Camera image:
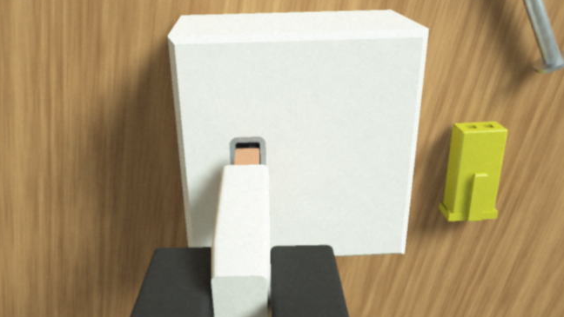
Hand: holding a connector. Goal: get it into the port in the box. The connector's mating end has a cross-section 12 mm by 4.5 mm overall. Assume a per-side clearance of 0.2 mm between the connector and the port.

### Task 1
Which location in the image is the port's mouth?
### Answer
(248, 170)
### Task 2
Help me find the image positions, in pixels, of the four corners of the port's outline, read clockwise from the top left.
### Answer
(235, 142), (260, 141), (261, 197), (237, 198)
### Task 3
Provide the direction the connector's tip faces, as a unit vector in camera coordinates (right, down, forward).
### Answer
[-0.01, -0.50, 0.87]
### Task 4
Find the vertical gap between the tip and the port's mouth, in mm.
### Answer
2.5 mm
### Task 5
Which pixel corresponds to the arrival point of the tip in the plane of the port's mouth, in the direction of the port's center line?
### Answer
(248, 170)
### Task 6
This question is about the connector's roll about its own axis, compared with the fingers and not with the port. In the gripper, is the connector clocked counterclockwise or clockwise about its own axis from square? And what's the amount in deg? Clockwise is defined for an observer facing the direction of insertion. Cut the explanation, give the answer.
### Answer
0.0°
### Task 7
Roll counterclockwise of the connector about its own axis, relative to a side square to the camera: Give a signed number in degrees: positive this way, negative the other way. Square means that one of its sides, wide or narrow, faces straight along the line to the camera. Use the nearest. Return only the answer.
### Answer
4.3
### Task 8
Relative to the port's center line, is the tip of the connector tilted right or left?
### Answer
right
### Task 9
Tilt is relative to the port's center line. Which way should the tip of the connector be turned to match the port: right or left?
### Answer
Left
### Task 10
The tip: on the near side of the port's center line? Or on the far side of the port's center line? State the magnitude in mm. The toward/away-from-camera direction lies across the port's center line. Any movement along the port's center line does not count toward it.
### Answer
near side, 0.2 mm
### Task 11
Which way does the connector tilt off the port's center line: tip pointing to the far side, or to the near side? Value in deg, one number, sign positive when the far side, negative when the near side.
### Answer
-4.7
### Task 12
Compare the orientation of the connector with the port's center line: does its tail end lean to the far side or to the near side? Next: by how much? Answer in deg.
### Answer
far side, 4.7°
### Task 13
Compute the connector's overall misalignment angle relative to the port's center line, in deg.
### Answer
5.5°
